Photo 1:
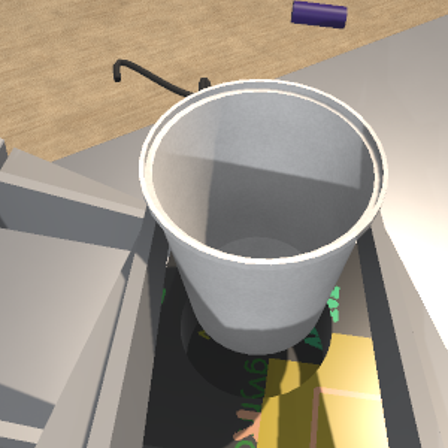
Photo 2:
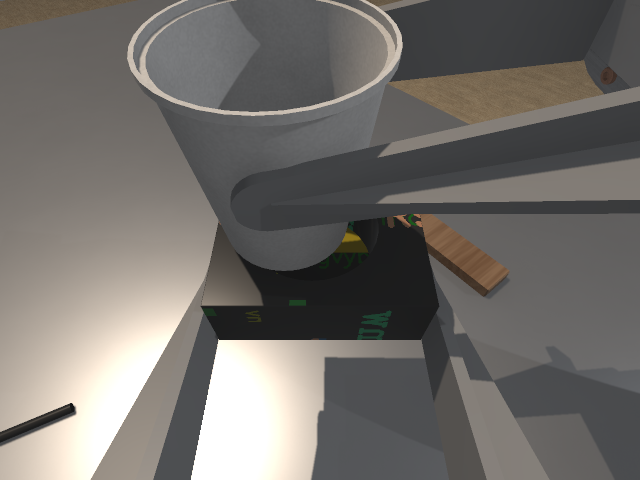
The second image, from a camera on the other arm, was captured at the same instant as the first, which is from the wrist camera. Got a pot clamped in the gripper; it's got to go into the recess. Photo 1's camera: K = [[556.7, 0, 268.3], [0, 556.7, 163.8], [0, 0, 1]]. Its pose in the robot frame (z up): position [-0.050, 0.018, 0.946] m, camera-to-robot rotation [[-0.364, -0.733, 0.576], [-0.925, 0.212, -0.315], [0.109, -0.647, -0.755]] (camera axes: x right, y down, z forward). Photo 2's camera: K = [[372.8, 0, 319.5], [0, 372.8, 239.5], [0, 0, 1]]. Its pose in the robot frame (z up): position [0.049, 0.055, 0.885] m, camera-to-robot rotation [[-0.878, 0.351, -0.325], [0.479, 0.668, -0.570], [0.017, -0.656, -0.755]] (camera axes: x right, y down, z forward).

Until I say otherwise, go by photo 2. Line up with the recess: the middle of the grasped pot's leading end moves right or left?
Right
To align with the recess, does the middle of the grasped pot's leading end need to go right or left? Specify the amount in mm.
8 mm right
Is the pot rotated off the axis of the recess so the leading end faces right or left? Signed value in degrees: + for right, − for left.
0.0
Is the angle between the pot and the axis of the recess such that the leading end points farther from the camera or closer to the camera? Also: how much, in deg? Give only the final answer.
0.0°
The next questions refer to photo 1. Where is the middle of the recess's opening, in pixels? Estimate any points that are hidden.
(256, 321)
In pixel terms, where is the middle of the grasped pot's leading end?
(258, 290)
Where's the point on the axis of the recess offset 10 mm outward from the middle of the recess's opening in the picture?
(257, 304)
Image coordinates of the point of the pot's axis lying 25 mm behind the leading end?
(260, 241)
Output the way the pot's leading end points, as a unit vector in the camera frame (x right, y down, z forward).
[-0.04, 0.67, 0.74]
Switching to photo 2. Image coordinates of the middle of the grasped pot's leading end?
(287, 219)
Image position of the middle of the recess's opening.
(312, 223)
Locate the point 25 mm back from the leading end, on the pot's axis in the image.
(280, 159)
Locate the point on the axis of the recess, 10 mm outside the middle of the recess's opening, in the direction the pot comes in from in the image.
(312, 203)
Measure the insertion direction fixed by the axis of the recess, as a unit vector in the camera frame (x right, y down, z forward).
[0.00, 0.60, 0.80]
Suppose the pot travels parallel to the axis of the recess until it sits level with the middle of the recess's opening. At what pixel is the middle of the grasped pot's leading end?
(288, 225)
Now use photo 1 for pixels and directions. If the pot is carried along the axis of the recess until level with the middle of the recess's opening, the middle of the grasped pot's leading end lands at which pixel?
(257, 295)
